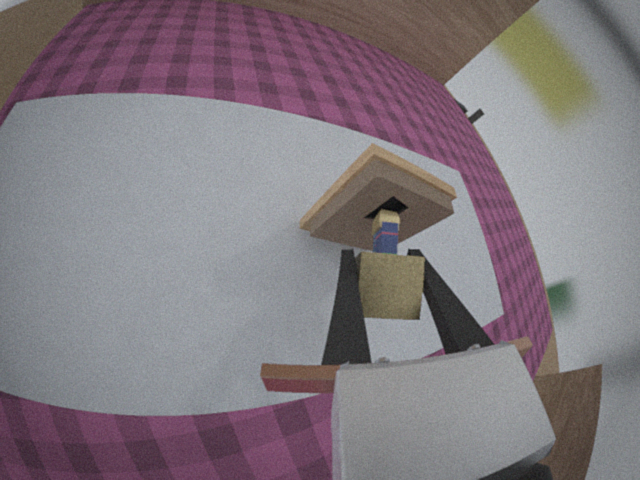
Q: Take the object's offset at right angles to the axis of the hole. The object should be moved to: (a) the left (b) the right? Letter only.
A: b
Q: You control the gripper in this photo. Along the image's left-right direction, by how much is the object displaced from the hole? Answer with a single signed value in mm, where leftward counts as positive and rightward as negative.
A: +1.5 mm
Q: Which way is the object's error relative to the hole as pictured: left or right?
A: Left
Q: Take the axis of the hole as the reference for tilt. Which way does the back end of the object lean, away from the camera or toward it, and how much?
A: Away from the camera, 12 degrees.
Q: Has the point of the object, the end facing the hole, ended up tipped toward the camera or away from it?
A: Toward the camera
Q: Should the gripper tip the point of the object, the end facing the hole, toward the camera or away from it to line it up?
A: Away from it
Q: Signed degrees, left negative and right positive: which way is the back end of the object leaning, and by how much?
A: -8°
